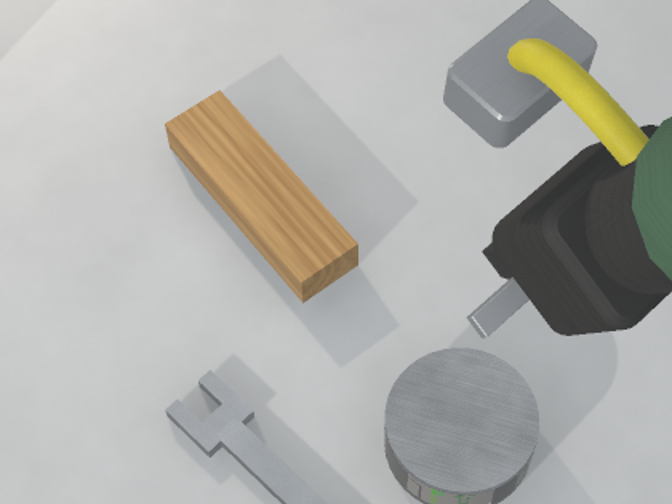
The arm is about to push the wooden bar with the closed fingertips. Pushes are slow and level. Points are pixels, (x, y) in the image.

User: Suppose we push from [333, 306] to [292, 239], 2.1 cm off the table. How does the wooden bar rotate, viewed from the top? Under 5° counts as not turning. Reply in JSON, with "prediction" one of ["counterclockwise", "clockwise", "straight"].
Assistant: {"prediction": "straight"}
